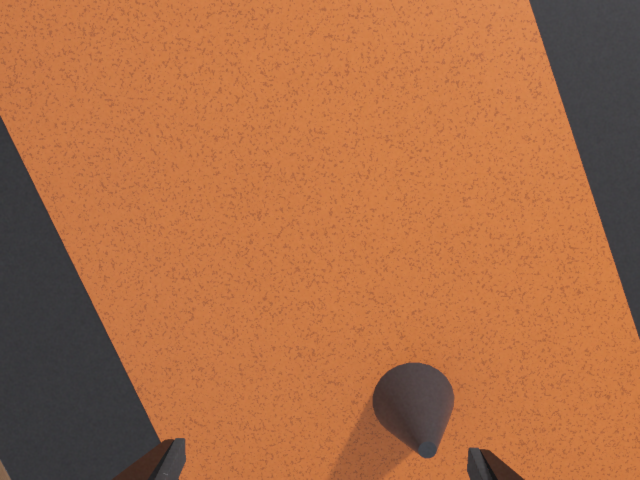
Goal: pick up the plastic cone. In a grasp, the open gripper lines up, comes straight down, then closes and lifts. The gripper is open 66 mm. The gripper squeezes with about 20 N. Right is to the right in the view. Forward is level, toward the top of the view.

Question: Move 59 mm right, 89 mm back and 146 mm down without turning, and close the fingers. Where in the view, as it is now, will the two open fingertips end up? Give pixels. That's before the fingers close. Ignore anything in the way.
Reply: [381, 458] and [513, 462]

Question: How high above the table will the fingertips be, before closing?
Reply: 29 mm

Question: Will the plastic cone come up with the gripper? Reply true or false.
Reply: false
